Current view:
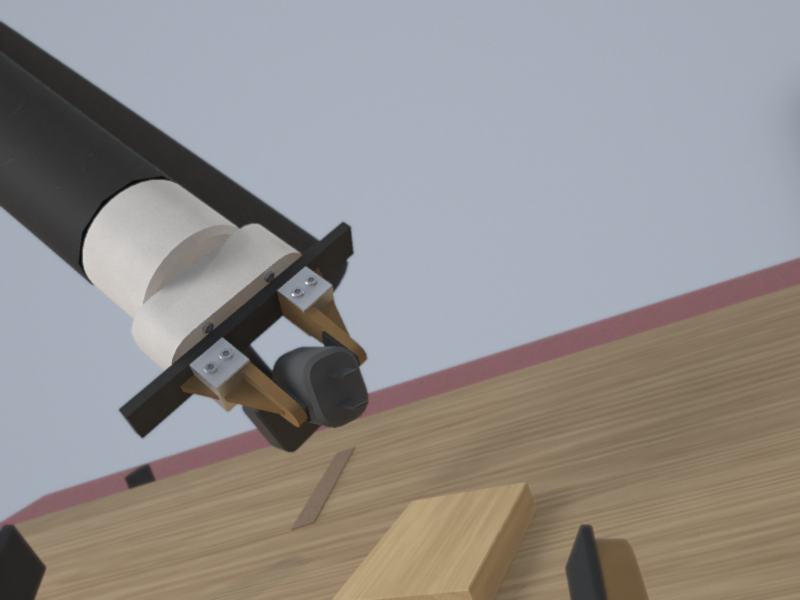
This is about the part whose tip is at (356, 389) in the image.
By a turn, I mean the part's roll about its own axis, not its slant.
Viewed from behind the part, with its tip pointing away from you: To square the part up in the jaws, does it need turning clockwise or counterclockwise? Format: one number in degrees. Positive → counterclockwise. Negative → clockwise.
-19

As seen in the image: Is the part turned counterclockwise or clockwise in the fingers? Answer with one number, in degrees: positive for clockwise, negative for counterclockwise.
19

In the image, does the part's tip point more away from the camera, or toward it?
Toward
